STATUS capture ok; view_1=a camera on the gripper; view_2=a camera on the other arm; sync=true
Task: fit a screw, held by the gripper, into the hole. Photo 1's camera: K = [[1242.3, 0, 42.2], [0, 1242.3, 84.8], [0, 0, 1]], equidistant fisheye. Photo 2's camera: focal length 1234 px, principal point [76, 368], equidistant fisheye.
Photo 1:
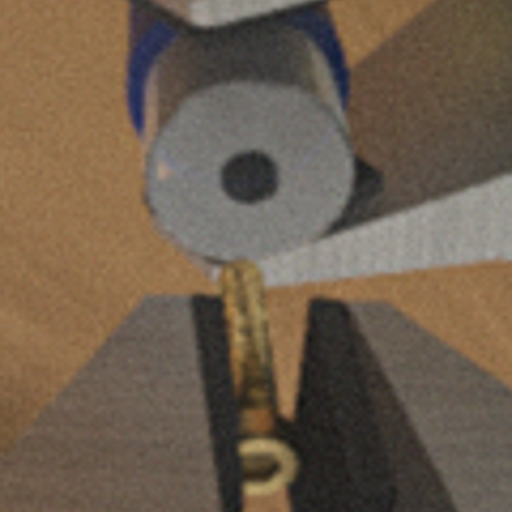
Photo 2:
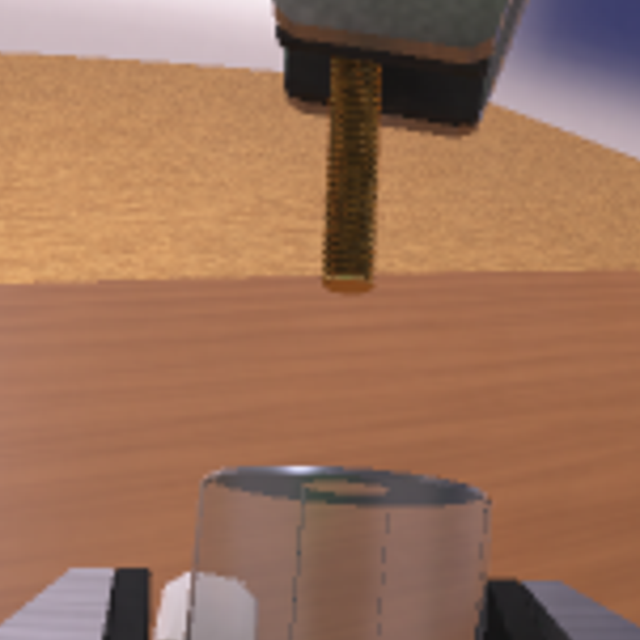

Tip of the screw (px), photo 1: [240, 276]
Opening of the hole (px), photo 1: [250, 177]
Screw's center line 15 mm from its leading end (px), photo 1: [255, 439]
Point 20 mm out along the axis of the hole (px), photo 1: [272, 358]
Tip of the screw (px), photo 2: [347, 286]
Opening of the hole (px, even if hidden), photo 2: [346, 488]
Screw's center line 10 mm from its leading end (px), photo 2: [354, 118]
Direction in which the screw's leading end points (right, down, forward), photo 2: [-0.11, 0.97, -0.21]
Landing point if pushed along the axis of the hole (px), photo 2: [334, 490]
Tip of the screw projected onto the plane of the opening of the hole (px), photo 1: [231, 184]
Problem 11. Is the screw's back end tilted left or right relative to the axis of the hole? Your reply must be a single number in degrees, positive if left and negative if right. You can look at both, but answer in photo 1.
0
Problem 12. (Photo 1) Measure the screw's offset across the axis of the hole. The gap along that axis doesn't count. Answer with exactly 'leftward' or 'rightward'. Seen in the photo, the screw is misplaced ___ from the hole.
leftward
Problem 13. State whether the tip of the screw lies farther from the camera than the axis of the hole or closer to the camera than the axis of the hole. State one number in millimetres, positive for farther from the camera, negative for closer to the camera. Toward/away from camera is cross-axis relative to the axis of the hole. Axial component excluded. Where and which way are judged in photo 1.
0.4
